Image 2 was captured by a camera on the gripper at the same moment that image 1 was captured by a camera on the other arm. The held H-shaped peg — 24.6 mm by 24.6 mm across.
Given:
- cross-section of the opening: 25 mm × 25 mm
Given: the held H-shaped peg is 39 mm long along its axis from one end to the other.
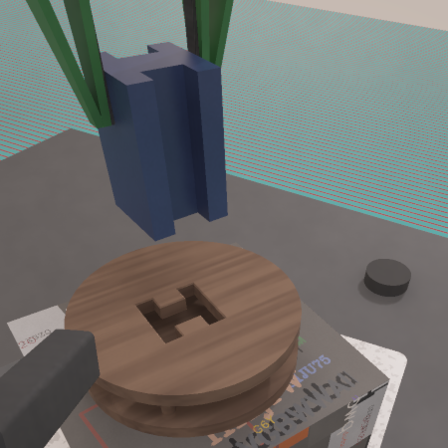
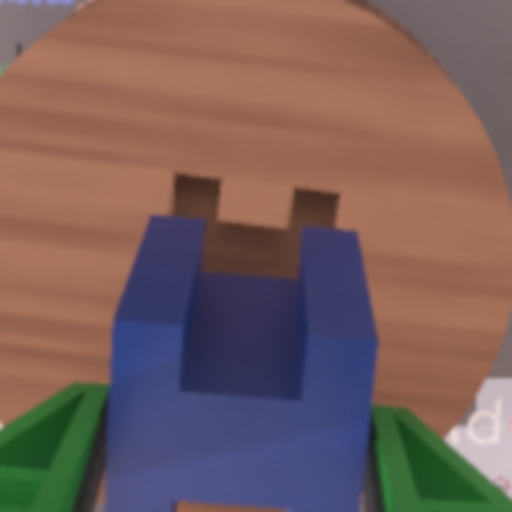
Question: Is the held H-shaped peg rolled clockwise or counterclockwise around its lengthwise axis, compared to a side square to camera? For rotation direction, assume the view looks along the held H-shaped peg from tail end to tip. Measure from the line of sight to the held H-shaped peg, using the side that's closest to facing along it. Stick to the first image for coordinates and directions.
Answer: counterclockwise
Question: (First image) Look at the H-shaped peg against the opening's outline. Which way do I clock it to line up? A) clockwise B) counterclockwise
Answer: A
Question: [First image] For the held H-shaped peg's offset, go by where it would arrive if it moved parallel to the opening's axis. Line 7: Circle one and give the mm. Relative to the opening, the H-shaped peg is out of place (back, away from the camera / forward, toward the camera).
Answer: Forward, toward the camera, 5.7 mm
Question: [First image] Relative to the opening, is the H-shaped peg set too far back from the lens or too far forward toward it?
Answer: Too far forward toward the lens, 5.7 mm.
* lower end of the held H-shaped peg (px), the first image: (171, 210)
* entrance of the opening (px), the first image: (179, 311)
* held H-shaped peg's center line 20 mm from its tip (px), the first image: (161, 141)
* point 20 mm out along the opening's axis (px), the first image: (173, 267)
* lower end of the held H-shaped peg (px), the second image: (246, 320)
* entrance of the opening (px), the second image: (248, 263)
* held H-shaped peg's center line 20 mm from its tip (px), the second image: (241, 380)
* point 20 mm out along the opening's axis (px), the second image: (244, 304)
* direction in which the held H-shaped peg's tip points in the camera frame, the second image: [0.03, -0.18, 0.98]
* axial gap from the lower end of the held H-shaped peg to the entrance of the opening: 44.5 mm
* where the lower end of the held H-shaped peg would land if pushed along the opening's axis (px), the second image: (253, 225)
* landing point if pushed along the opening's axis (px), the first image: (187, 320)
